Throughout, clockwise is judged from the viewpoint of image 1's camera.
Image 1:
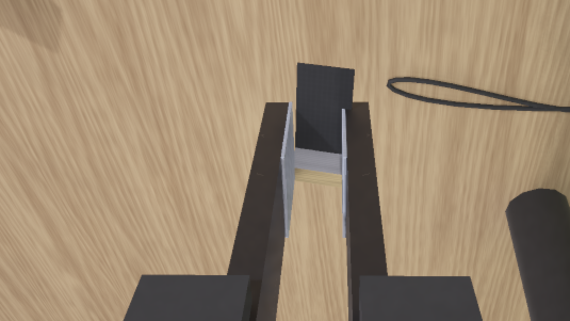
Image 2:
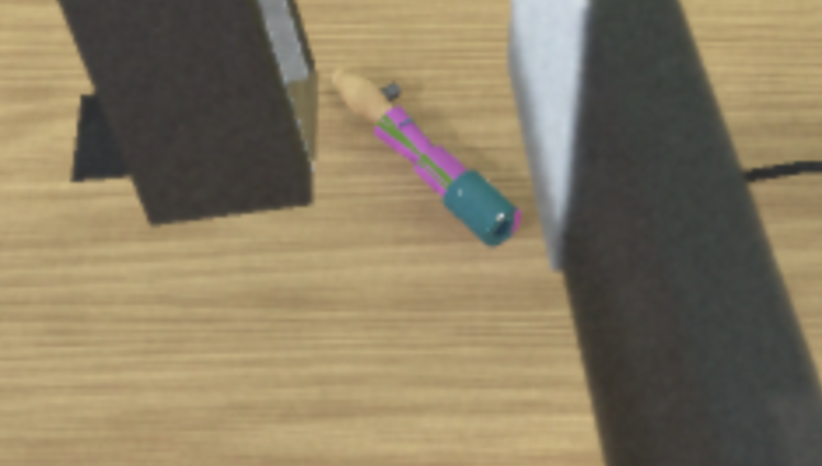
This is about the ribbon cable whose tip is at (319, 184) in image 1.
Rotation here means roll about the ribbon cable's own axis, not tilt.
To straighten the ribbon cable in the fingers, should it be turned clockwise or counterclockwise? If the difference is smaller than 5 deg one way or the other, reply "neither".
counterclockwise
